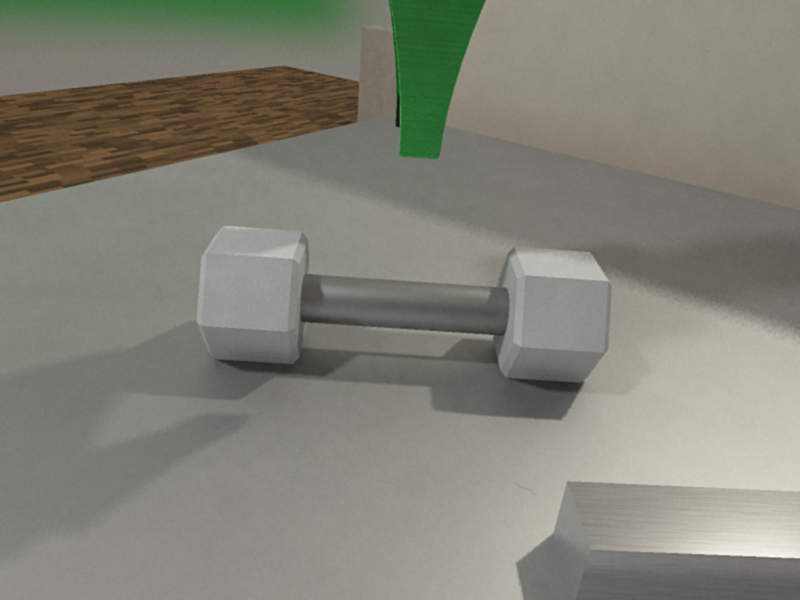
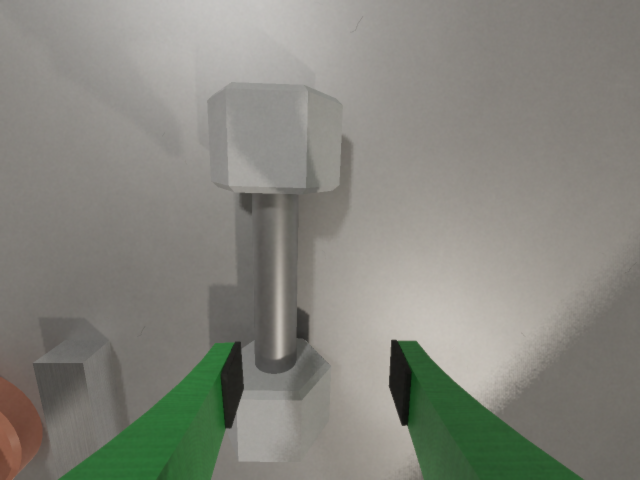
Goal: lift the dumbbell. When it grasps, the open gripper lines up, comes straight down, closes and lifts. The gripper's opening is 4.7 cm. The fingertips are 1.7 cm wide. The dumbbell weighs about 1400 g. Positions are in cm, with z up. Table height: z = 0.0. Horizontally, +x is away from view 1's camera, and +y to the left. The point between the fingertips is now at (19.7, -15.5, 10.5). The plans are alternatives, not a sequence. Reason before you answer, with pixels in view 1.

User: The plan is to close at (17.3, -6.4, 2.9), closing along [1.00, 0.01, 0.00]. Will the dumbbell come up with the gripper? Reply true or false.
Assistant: Open fingertips: (227, 272) and (204, 316)
Their height above the table: 2.9 cm
Way in: a finger hits the dumbbell at (227, 239).
Answer: false

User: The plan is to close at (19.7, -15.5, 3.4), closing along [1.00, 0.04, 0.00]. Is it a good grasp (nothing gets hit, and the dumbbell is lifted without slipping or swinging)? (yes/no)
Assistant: Open fingertips: (401, 256) and (404, 296)
Their height above the table: 3.4 cm
Way in: a finger hits the dumbbell at (422, 286).
Answer: no

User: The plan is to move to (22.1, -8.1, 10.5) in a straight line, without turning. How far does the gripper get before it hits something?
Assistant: Path of the gripper's tip: (415, 140) to (267, 116)
Height above the table: 10.5 cm to 10.5 cm
Nothing is in the way.
Answer: All the way
